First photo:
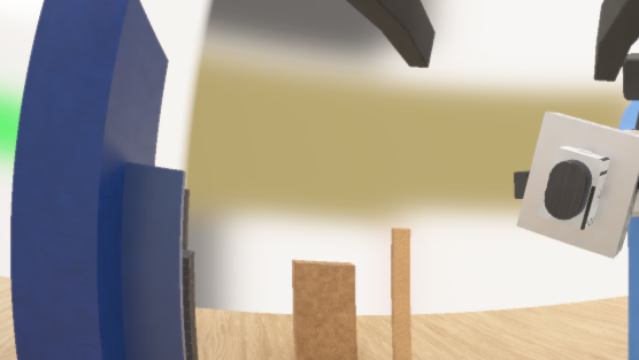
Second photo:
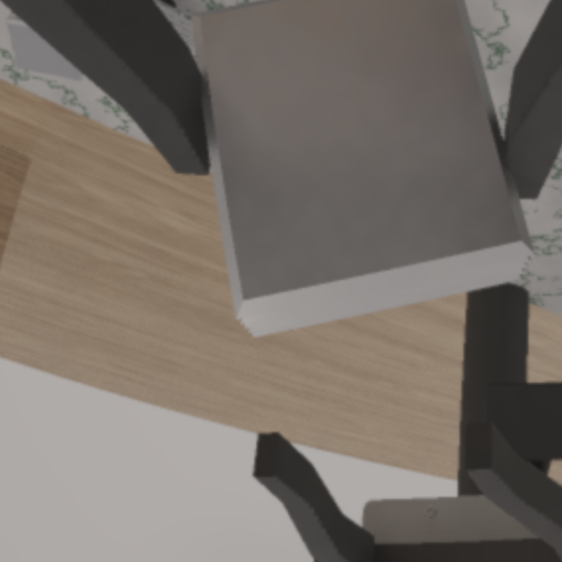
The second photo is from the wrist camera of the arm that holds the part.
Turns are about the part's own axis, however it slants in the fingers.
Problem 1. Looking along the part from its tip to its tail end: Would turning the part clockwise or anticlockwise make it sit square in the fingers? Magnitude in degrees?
18° anticlockwise
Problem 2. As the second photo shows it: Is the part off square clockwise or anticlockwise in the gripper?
Anticlockwise
